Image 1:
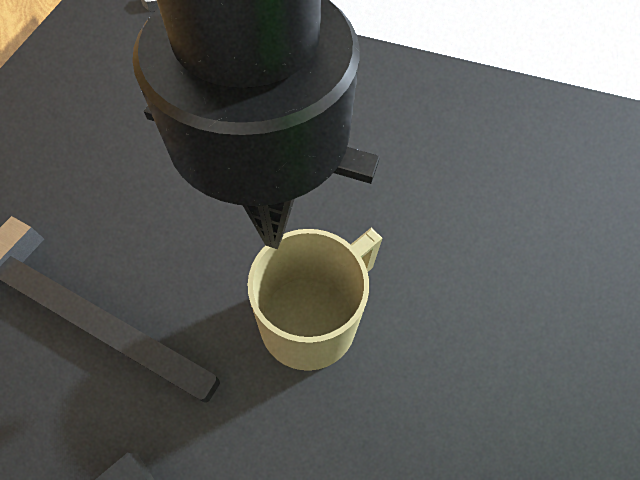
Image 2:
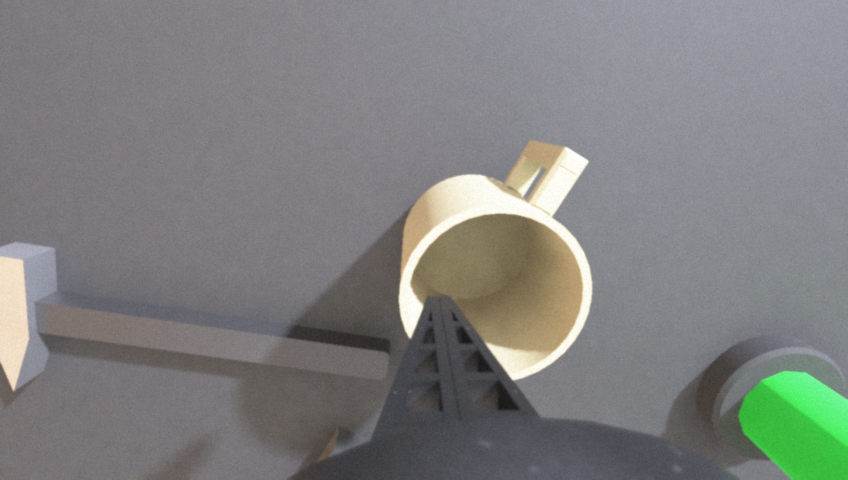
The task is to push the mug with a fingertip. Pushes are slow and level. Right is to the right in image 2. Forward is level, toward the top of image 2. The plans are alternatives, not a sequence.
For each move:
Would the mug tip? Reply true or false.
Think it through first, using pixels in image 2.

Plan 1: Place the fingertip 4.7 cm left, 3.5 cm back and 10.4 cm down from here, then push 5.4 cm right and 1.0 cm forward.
Center of mass: [483, 251]
Path: [349, 287] to [438, 271]
The push is 1.2 cm up, and the edge of the base is 3.6 cm past the center of mass.
Tipping takes table friction over about 3.0, and most tables have less.
Answer: false

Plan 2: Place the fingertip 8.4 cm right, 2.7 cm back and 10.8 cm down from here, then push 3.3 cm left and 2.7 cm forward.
Center of mass: [483, 251]
Path: [562, 271] to [513, 230]
The push is 0.9 cm up, and the edge of the base is 4.1 cm past the center of mass.
Tipping takes table friction over about 4.6, and most tables have less.
Answer: false

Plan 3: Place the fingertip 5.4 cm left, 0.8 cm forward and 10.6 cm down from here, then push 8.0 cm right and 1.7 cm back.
Center of mass: [483, 251]
Path: [335, 218] to [471, 245]
The push is 1.1 cm up, and the edge of the base is 3.8 cm past the center of mass.
Tipping takes table friction over about 3.5, and most tables have less.
Answer: false
